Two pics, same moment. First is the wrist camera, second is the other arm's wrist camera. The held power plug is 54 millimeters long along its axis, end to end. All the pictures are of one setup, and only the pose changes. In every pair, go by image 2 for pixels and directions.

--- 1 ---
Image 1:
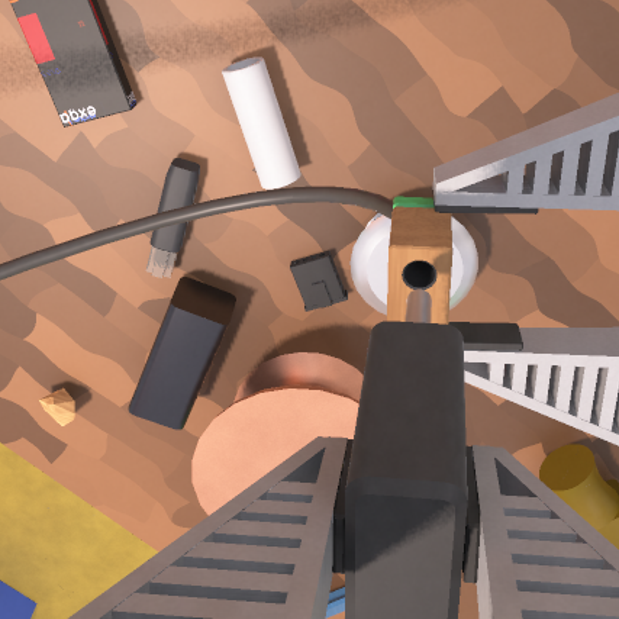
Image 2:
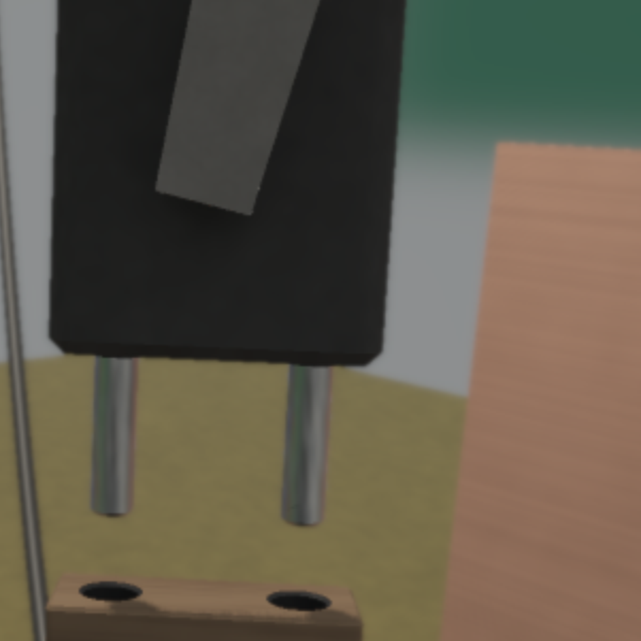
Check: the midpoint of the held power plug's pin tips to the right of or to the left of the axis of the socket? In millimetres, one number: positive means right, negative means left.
-0.1
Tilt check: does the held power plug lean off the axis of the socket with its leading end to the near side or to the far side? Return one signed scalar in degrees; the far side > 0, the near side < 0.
-1
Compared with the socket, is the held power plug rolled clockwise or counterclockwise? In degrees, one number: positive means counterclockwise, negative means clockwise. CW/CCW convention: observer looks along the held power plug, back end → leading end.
0
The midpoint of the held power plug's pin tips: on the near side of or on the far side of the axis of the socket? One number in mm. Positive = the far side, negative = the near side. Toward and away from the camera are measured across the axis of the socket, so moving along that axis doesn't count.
-0.1
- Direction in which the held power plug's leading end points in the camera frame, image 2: [-0.04, 0.99, 0.15]
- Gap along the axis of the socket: 8.1 mm

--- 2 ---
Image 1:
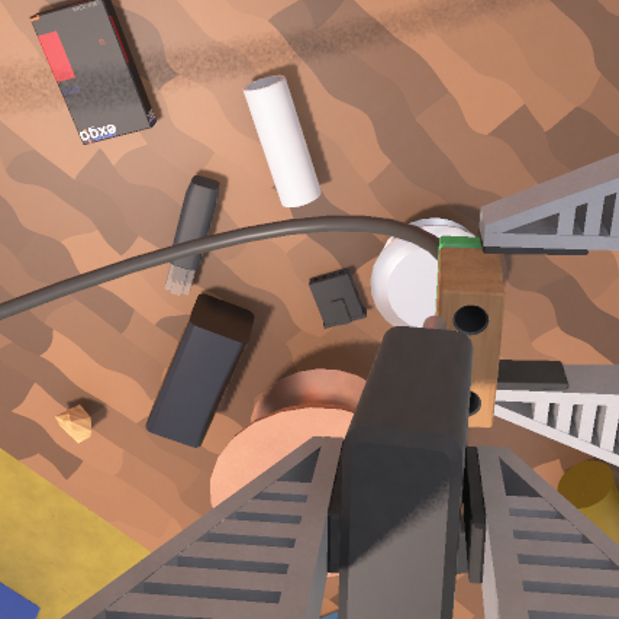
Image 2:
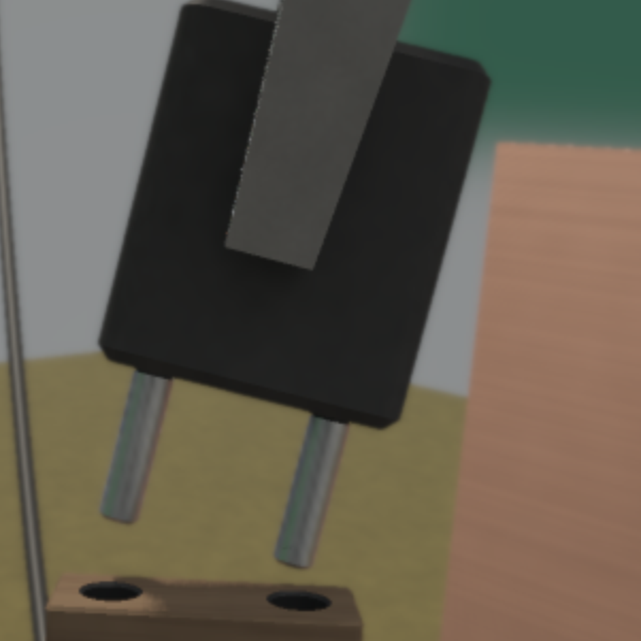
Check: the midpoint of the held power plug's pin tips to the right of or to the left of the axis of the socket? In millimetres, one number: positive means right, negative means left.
-0.2
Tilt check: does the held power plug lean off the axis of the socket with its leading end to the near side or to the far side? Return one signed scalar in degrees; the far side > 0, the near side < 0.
-5
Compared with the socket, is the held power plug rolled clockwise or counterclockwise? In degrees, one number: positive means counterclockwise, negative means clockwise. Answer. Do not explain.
0
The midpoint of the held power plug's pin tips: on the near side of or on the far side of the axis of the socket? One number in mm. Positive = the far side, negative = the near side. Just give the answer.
+6.6
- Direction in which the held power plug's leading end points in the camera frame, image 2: [-0.24, 0.97, 0.08]
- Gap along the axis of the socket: 3.7 mm

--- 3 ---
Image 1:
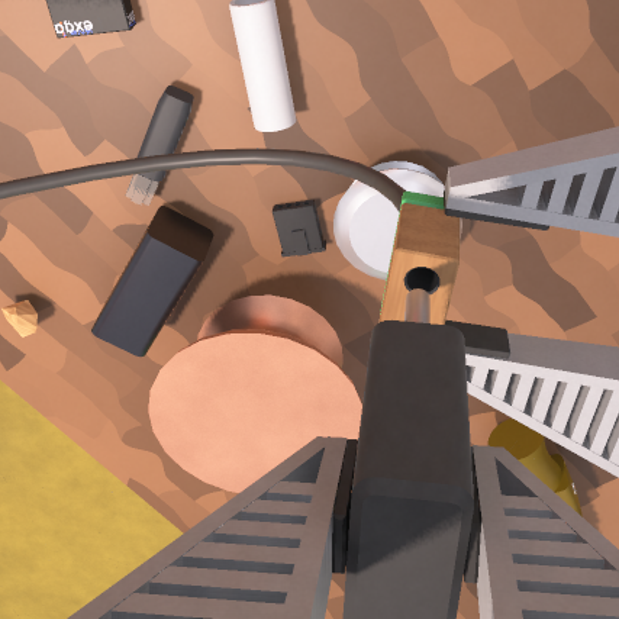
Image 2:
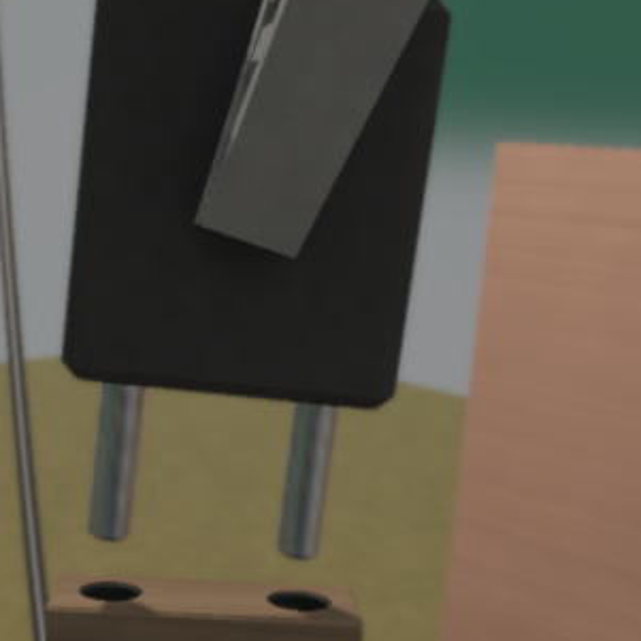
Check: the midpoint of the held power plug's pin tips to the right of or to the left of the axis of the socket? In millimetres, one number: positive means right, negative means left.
-0.4
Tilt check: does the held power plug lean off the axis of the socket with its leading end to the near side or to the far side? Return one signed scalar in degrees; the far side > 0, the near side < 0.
+1
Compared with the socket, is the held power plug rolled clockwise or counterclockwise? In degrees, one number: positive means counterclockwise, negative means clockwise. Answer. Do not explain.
+5
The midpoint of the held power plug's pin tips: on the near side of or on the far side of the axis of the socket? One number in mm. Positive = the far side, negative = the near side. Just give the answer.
-0.5
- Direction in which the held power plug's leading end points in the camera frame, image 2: [-0.11, 0.98, 0.19]
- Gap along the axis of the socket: 5.4 mm

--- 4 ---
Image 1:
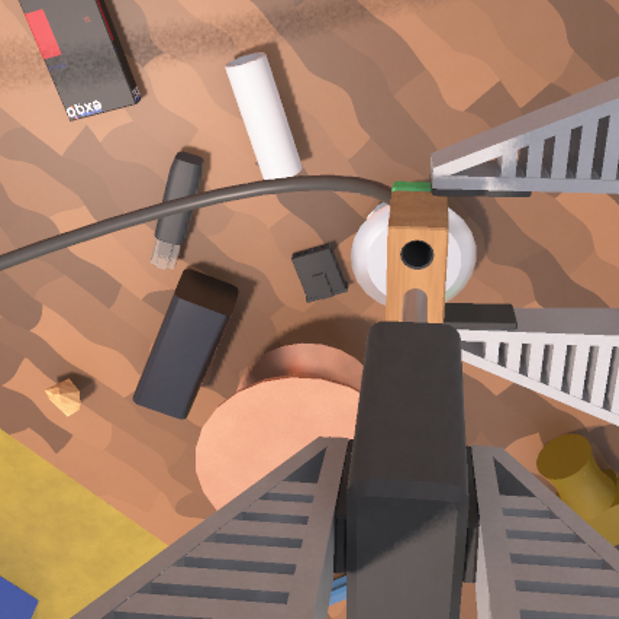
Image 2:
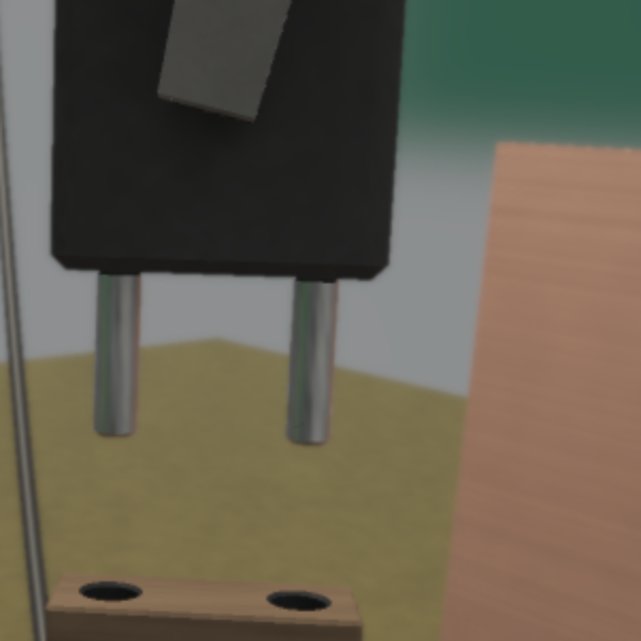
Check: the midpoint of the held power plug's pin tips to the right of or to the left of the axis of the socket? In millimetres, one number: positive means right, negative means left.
0.0
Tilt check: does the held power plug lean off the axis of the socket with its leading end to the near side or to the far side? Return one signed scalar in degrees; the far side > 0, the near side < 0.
0
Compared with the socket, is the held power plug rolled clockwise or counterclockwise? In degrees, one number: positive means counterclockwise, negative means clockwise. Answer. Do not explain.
0
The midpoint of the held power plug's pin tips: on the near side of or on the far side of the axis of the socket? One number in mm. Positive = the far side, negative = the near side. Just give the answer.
0.0
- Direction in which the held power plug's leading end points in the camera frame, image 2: [-0.03, 0.99, 0.16]
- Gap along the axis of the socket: 16.1 mm
